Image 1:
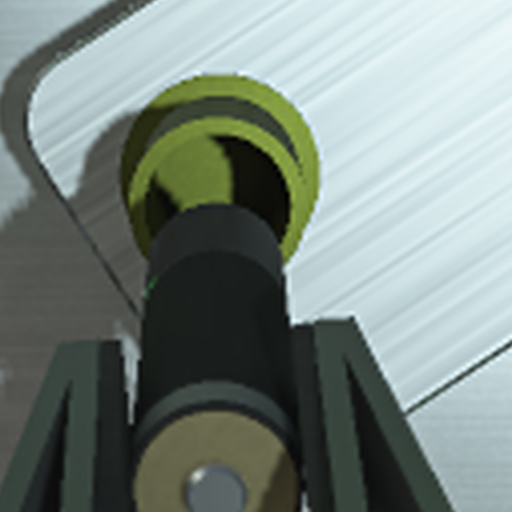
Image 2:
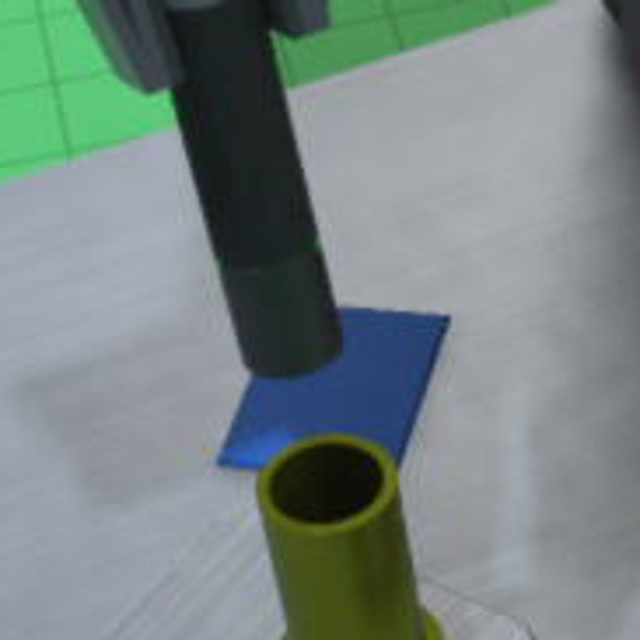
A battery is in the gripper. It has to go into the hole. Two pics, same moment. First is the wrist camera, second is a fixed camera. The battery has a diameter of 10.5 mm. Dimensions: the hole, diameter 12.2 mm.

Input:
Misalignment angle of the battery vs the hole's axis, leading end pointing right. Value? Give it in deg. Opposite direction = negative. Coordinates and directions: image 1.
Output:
-1

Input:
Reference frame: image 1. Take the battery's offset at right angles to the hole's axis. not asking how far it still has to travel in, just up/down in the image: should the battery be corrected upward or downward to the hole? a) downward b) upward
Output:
b

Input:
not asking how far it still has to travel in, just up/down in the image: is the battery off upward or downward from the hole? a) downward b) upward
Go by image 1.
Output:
a

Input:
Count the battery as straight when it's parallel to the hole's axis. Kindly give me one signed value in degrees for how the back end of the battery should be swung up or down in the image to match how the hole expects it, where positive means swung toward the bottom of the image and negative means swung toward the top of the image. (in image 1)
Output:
-9°

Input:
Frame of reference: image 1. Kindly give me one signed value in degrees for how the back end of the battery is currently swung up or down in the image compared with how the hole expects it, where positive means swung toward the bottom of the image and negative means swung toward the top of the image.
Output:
+9°
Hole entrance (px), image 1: [217, 207]
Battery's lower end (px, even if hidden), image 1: [215, 267]
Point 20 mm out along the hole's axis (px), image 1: [215, 238]
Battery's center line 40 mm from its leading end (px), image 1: [216, 463]
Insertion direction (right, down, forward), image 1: [0.01, 0.07, 1.00]
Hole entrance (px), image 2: [326, 483]
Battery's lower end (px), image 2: [293, 352]
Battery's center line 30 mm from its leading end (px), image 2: [225, 83]
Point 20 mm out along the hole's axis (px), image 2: [296, 337]
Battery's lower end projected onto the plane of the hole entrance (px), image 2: [317, 466]
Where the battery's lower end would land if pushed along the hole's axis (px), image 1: [217, 240]

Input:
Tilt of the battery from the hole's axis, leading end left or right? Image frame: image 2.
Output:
Right

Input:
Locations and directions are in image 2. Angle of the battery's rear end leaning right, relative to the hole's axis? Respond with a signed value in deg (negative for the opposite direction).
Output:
-2

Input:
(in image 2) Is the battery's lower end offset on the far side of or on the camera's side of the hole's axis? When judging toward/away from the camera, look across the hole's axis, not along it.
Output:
Far side
